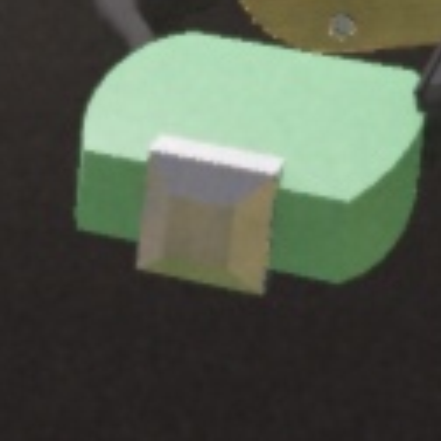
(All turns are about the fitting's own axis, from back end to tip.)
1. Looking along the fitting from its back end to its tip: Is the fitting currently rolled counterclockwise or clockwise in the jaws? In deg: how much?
16° counterclockwise
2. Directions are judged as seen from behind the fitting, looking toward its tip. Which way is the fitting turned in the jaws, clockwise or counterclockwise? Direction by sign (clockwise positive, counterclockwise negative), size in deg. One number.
-16
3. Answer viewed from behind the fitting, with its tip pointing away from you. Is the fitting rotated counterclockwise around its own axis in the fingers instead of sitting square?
Yes
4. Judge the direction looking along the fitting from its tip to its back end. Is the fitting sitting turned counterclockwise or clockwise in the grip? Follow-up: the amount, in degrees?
16° clockwise
